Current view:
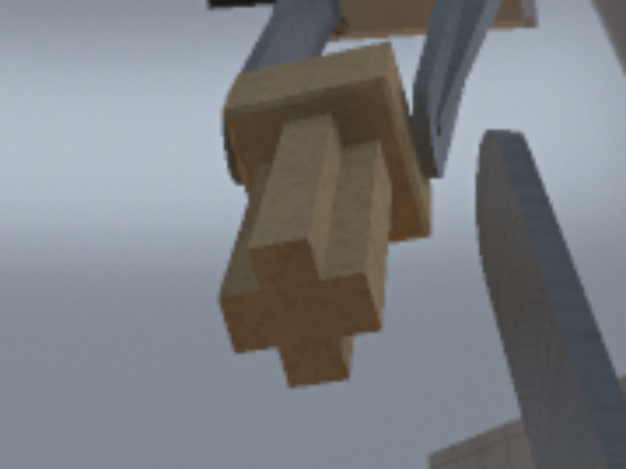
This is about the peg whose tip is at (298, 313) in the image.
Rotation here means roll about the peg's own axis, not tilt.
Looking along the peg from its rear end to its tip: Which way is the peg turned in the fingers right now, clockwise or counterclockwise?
Clockwise
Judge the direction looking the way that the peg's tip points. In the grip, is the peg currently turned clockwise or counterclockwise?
Clockwise
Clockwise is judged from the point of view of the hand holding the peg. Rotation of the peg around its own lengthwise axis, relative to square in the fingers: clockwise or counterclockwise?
Clockwise
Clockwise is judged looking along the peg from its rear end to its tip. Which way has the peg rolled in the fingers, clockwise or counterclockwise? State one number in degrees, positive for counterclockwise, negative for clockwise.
-7.3
